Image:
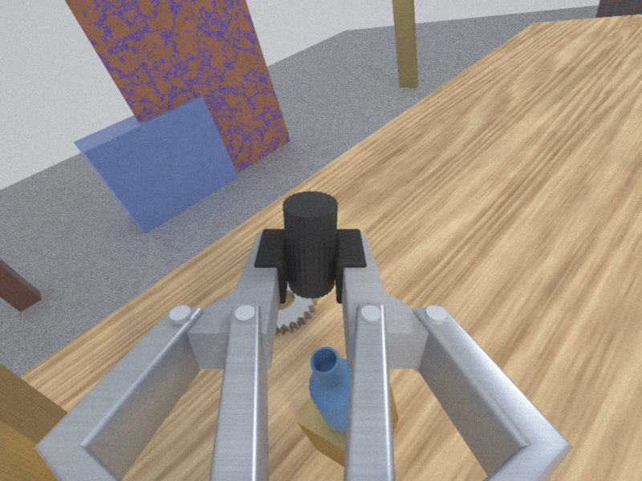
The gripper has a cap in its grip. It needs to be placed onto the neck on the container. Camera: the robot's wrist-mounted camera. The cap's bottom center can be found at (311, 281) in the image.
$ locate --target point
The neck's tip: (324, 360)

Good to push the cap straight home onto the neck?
Not yet. Swing the cap's back end 15 deg to the left, pivoting on its bottom. Shift the cap 7 mm to the left and 11 mm toward the viewer. Then guide it straight on.
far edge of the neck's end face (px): (319, 347)
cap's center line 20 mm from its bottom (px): (310, 233)
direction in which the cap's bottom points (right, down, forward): [0.00, 0.83, 0.56]
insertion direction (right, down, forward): [0.24, 0.75, 0.62]
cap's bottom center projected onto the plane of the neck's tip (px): (330, 330)
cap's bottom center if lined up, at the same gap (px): (302, 312)
